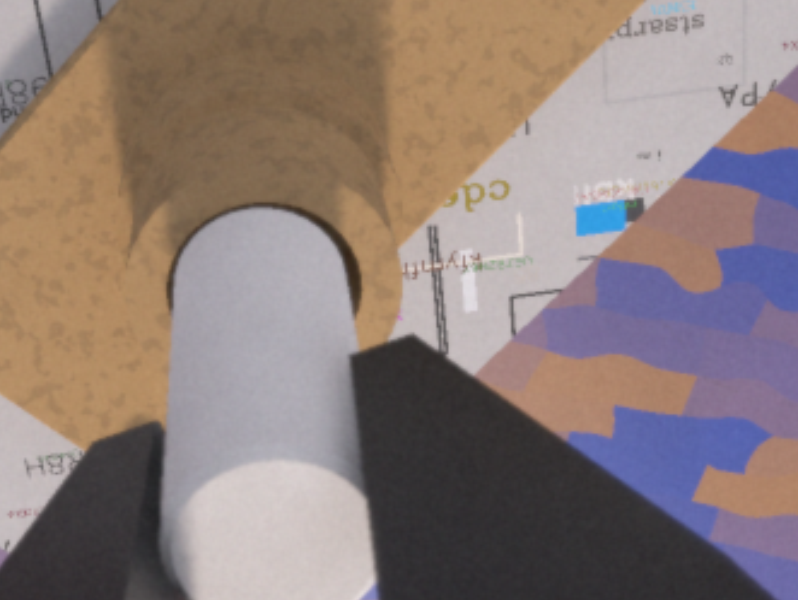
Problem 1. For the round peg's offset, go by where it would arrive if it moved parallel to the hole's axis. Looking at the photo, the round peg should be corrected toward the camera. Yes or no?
No
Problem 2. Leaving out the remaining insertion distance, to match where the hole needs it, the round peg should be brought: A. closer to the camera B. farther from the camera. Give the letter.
B
